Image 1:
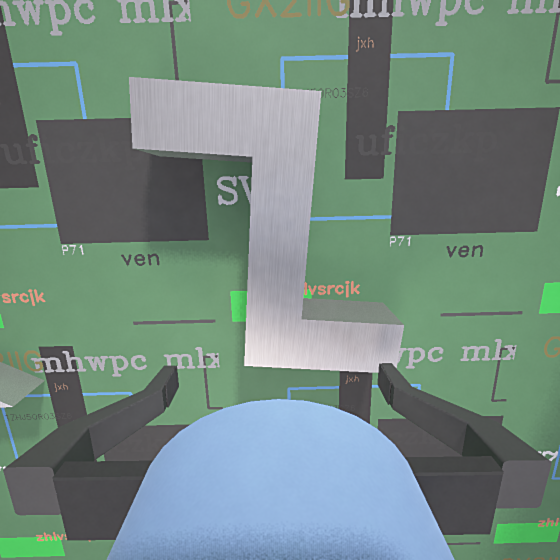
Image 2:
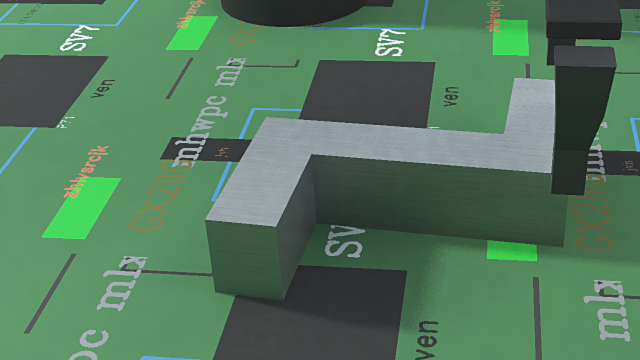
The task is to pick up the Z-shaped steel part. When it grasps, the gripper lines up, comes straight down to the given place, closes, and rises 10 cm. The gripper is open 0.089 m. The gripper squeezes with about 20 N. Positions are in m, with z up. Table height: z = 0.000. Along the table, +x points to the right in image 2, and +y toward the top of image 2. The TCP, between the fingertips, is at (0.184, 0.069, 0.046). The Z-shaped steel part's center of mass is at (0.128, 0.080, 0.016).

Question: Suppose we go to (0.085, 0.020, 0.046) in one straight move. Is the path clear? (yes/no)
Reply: yes
